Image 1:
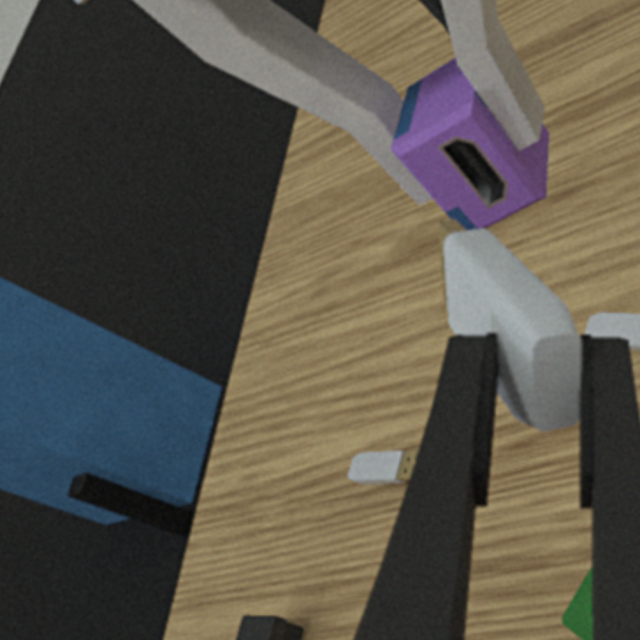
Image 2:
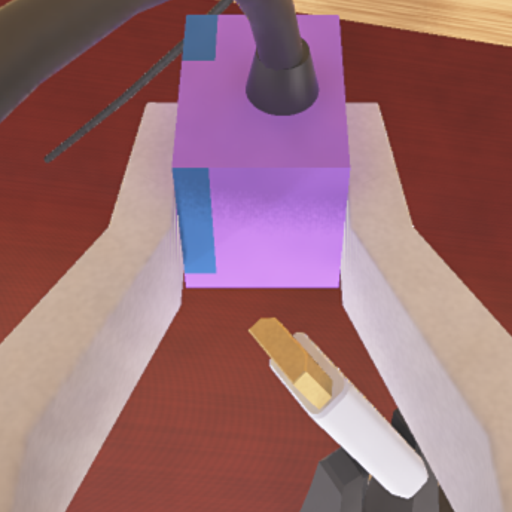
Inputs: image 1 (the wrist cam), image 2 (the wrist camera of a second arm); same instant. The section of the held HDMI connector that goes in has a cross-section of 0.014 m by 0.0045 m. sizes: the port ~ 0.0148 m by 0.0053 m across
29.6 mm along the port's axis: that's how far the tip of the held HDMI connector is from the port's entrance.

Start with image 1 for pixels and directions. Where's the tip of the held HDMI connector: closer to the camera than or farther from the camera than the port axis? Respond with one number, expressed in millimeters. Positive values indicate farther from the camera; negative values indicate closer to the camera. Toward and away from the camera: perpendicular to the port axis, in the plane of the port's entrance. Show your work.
Image 1: tip at [454, 261], port at [477, 170]
Image 2: tip at [279, 345], port at [280, 217]
Let g be the gap along the axis, d the offset away from image 1's camera, and s the offset to the right in image 1
s ≈ -1.7 mm
In image 1 it looks 14.7 mm out along the axis: 0.55 g + 0.83 d + 0.01 s = 14.7
In image 2 it looks 19.4 mm out along the axis: 0.58 g - 0.59 d - 0.56 s = 19.4
Solving: g = 29.8 mm, d = -2.0 mm
So: -2.0
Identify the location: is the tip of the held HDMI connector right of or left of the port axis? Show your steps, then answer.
Tip at [454, 261], port at [477, 170]
Gap along the axis ≈ 29.6 mm
Pushed straight in, it lands at [469, 159]
Its miss has a component of 9.3 px left
Scale that way ≈ 5.48 px/mm
Offset = 9.3 / 5.48 = 1.7 mm
So: left
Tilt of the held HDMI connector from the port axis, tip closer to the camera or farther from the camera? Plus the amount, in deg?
farther, 23 degrees
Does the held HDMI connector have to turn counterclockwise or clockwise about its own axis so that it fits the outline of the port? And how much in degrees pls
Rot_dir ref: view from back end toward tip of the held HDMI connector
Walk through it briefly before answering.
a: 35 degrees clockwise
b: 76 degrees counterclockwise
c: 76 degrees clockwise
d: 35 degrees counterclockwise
Across its tip, its midline runs from [440, 263] to [467, 259]
Matched to the port, that would run from [443, 270] to [464, 252]
So it's rolled about 35° clockwise
So: d
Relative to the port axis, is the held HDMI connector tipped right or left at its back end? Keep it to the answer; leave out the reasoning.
right
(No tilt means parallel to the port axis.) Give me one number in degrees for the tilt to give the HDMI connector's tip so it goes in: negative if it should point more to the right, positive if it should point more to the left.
-18°
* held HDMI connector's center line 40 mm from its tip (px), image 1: [540, 362]
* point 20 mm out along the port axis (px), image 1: [468, 236]
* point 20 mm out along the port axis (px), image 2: [279, 297]
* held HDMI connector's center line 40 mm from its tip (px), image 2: [384, 451]
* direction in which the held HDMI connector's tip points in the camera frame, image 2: [-0.47, -0.65, -0.60]
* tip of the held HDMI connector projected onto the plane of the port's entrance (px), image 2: [281, 234]
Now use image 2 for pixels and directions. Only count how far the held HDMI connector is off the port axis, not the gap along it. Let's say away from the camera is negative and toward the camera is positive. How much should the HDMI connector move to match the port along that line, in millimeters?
-2.6 mm
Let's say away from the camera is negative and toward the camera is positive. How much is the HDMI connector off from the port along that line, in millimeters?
+2.6 mm
